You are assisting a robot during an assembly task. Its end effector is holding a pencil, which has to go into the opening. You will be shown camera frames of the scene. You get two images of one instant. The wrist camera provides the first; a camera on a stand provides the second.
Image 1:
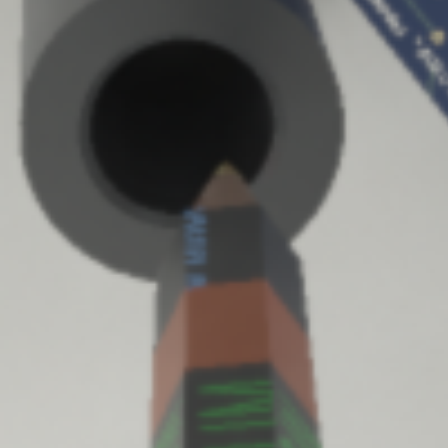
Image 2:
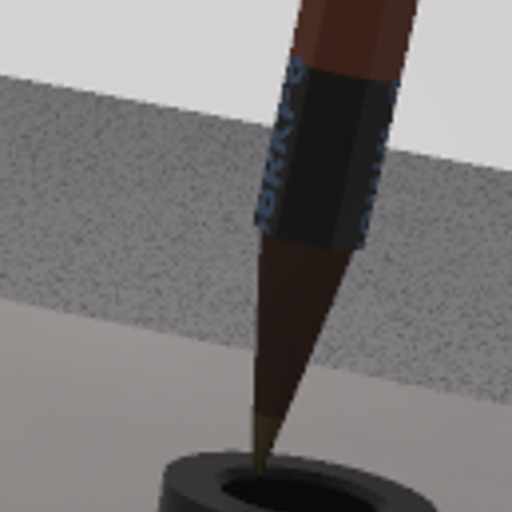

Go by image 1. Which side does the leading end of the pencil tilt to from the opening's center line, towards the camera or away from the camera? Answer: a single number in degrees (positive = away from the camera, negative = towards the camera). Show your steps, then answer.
Leading end at (226, 170)
50 mm back along its center line: (233, 410)
If it were straight, that would be at (274, 430)
The difference has a component of 26.2 px towards the camera
At about 14.55 px/mm, that's 26.2 / 14.55 = 1.8 mm
Its rear end leans asin(1.8 / 50) = 2° that way, so its leading end points away from the camera
Answer: 2

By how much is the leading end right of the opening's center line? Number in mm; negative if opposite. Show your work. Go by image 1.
Leading end at (226, 170), opening at (182, 130)
Gap along the axis ≈ 1.5 mm
Pushed straight in, it lands at (224, 164)
Its miss has a component of 36.1 px right
Scale that way ≈ 12.33 px/mm
Offset = 36.1 / 12.33 = 2.9 mm
Answer: 2.9

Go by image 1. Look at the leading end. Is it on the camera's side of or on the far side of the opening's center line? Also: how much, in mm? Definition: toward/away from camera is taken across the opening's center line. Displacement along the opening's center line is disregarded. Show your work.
Image 1: leading end at (226, 170), opening at (182, 130)
Image 2: leading end at (256, 472), opening at (300, 492)
Let g be the gap along the axis, d the offset away from image 1's camera, and s the offset to the right in image 1
s ≈ 2.9 mm
In image 1 it looks 3.7 mm out along the axis: 0.32 g + 0.95 d - 0.02 s = 3.7
In image 2 it looks 1.2 mm out along the axis: 0.96 g + 0.13 d - 0.23 s = 1.2
Solving: g = 1.5 mm, d = 3.5 mm
Answer: 3.5 mm to the far side

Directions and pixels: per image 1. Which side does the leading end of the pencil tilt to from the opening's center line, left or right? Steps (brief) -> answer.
Leading end at (226, 170)
50 mm back along its center line: (233, 410)
If it were straight, that would be at (274, 430)
The difference has a component of 37.3 px left
At about 15.72 px/mm, that's 37.3 / 15.72 = 2.4 mm
Its rear end leans asin(2.4 / 50) = 3° that way, so its leading end points right
Answer: Right
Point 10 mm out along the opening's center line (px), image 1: (188, 171)
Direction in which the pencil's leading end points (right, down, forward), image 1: [-0.02, -0.20, 0.98]
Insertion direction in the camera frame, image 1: [-0.08, -0.23, 0.97]
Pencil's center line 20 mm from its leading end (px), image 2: (300, 269)
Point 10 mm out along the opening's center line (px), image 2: (317, 391)
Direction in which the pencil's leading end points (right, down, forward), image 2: [-0.19, 0.96, 0.21]
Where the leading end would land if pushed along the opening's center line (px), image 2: (254, 486)
